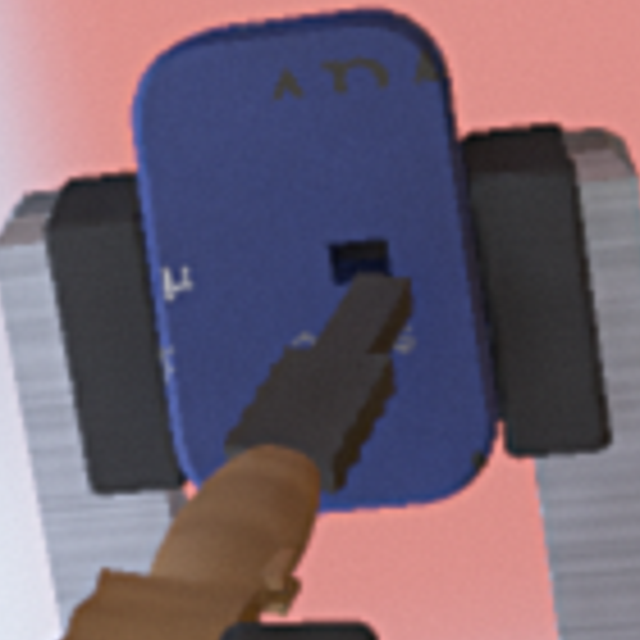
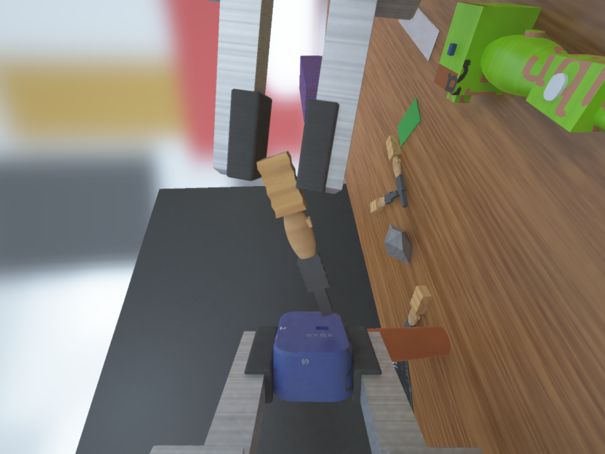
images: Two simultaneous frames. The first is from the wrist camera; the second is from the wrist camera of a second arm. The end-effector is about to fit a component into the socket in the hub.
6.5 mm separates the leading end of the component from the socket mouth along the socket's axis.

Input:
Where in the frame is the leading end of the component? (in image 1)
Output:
(386, 291)

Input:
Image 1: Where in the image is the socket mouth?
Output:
(360, 261)

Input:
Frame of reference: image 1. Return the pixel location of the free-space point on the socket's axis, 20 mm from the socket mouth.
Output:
(350, 305)

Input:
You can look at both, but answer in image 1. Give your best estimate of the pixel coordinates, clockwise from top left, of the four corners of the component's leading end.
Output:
(358, 272), (411, 276), (415, 310), (362, 305)

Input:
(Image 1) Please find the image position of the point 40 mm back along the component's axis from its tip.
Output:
(207, 588)

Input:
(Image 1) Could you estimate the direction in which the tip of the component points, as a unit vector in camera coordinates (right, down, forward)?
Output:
[0.42, -0.32, 0.85]

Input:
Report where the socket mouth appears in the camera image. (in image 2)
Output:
(322, 328)

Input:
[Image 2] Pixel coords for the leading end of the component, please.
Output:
(328, 313)

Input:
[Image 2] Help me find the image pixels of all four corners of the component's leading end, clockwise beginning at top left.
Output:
(322, 312), (333, 309), (333, 314), (322, 317)

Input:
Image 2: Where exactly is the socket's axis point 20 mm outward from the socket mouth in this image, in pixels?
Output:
(322, 278)

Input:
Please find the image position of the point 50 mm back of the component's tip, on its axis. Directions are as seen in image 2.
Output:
(286, 194)

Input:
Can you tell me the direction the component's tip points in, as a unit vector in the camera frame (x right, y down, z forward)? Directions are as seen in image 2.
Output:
[0.31, 0.90, 0.32]

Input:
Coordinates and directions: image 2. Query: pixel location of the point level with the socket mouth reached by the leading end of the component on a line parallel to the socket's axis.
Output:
(327, 329)

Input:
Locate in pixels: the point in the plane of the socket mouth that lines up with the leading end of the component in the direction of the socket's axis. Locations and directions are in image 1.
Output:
(388, 277)

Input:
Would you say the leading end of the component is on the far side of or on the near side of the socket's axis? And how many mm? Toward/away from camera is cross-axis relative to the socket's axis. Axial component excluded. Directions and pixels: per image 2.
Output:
Near side, 1.4 mm

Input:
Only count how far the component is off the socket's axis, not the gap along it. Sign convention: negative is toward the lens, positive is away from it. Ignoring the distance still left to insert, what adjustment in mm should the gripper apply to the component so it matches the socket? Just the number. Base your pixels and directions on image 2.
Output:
1.4

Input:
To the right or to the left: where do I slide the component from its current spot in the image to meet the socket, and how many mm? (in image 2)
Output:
To the left, 2.3 mm

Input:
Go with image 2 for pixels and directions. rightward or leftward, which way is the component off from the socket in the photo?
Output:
rightward

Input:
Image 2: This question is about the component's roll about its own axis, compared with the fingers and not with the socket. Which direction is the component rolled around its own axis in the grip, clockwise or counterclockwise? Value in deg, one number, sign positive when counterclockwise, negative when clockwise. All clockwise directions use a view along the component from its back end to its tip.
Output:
9

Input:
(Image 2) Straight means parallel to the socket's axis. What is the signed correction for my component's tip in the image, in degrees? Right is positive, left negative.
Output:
-17°

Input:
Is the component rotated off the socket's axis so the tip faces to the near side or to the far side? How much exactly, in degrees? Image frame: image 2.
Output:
Far side, 19°

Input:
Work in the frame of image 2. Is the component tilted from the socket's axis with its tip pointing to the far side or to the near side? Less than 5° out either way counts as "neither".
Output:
Far side
